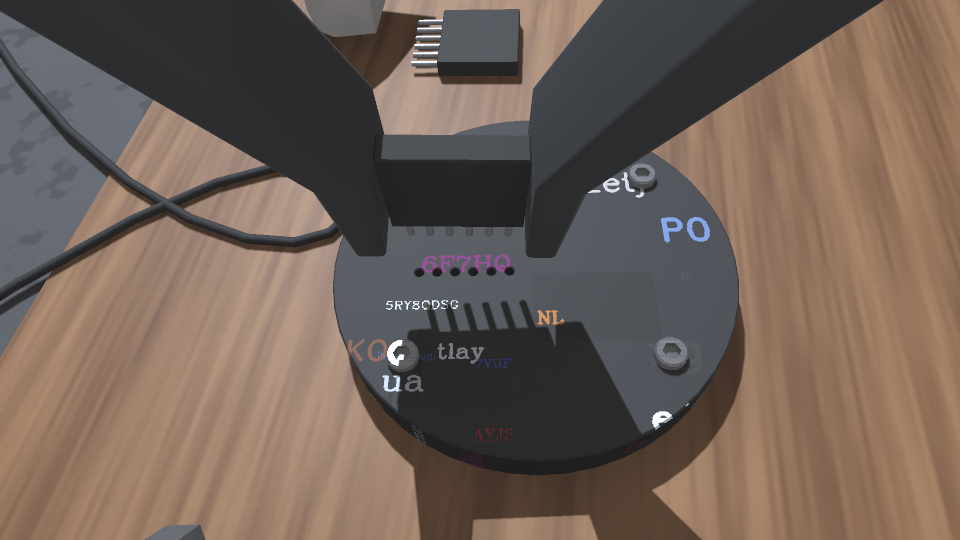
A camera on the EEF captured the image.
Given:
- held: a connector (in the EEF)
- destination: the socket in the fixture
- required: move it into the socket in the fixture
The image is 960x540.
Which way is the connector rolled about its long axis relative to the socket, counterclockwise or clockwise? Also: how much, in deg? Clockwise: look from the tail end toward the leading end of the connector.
0°

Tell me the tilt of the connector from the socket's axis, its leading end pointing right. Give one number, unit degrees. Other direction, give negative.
-1
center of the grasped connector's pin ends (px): [459, 233]
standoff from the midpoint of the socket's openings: 11.1 mm
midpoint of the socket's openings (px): [464, 271]
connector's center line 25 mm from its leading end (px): [453, 159]

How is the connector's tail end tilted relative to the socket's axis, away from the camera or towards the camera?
towards

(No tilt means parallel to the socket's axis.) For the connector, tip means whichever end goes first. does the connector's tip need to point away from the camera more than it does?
no
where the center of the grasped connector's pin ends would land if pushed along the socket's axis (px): [464, 267]

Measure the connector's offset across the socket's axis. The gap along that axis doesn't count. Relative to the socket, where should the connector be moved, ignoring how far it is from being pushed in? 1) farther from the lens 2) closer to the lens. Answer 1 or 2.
2

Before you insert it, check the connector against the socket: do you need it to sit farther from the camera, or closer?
Closer
